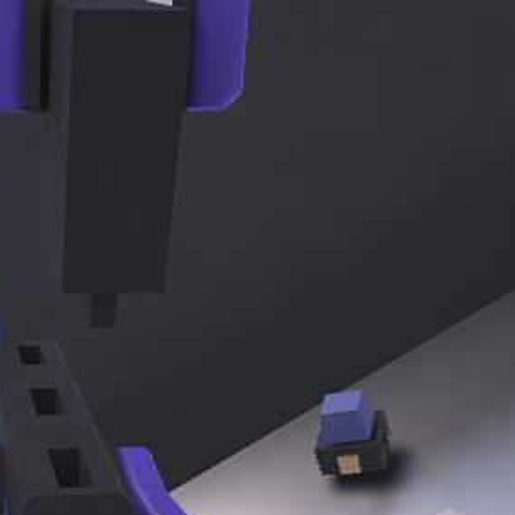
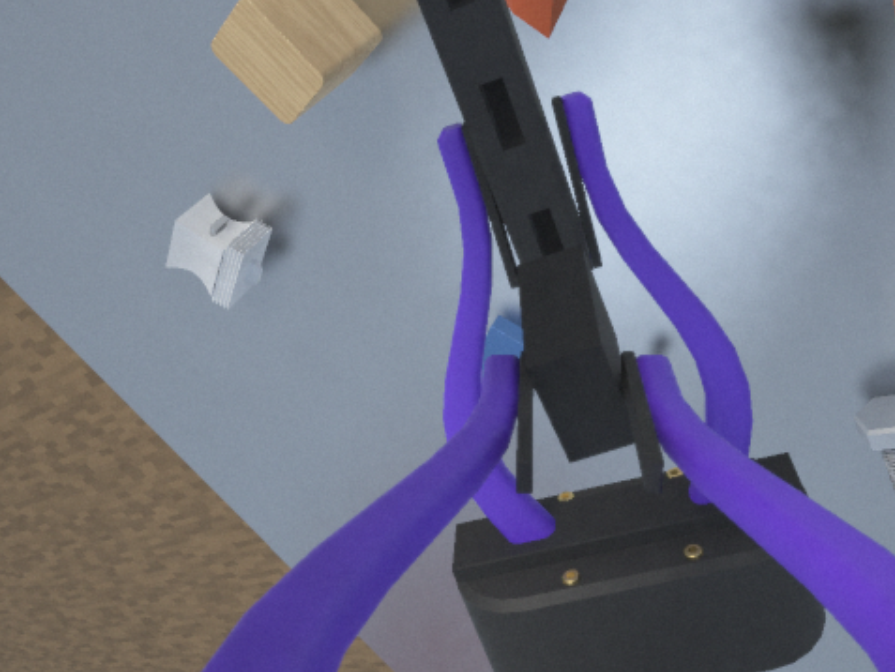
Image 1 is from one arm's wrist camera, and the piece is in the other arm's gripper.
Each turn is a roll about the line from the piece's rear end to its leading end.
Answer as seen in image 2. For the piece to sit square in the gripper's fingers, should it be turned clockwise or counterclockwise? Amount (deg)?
clockwise, 20°

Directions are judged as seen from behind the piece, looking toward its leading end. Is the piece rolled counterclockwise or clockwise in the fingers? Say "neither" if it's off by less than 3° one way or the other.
counterclockwise

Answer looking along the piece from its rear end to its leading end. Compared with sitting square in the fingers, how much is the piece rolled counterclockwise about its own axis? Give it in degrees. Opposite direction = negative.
20

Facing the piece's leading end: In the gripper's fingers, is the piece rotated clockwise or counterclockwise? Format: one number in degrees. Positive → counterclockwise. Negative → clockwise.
-20
